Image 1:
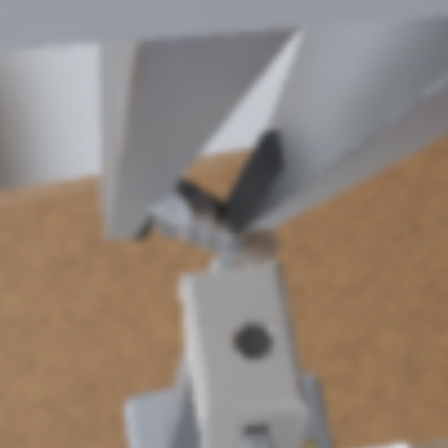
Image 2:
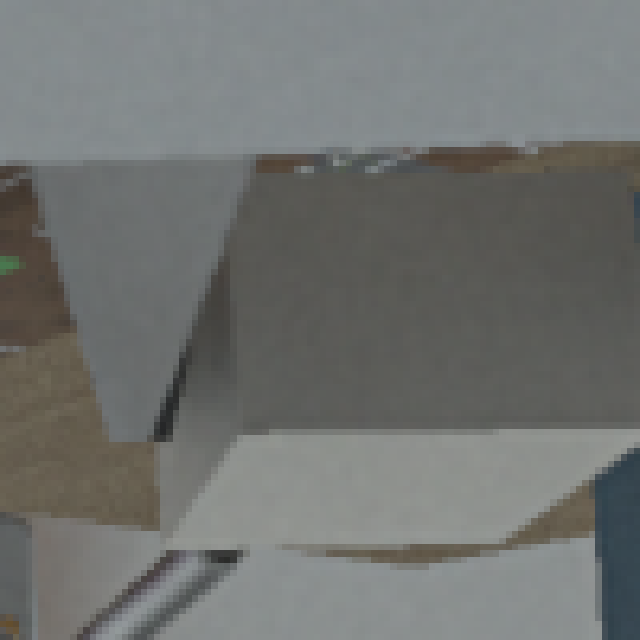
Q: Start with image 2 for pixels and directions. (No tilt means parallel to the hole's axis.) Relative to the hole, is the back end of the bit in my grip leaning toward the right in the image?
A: No

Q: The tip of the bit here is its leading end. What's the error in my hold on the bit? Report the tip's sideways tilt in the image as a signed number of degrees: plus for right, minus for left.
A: 17°

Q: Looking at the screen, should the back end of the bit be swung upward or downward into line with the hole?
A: upward

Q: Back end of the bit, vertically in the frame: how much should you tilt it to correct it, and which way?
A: 11°, up
